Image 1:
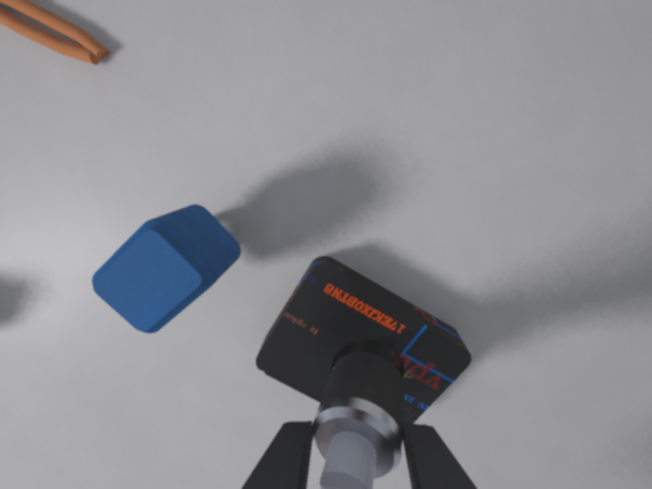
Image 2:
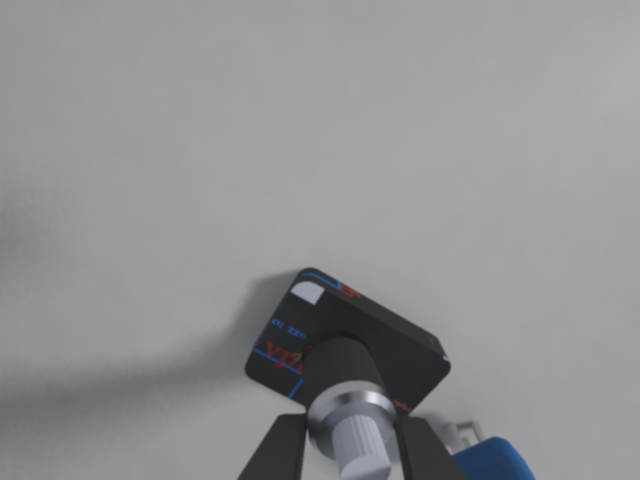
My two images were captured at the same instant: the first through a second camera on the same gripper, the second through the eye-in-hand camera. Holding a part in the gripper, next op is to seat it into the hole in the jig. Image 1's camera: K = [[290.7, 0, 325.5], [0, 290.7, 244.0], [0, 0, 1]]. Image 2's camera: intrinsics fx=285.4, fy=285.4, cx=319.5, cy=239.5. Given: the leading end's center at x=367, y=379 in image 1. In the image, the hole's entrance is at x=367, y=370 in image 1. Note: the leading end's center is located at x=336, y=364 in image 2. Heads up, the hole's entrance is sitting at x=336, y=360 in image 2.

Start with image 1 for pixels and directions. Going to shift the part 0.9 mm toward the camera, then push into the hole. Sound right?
No. Tilt the part's rear end 12° right, pivoting on its leading end. Then make that move, and guide it straight in.
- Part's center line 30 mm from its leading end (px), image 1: x=353, y=450
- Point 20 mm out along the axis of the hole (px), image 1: x=370, y=412
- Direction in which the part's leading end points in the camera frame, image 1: [0.28, -0.31, 0.91]
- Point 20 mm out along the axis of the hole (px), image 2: x=335, y=400
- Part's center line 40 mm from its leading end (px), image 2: x=364, y=467
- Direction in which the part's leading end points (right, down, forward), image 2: [-0.14, -0.30, 0.94]
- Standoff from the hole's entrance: 3.7 mm
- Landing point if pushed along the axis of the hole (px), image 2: x=336, y=358
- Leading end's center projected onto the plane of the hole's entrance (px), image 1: x=367, y=372
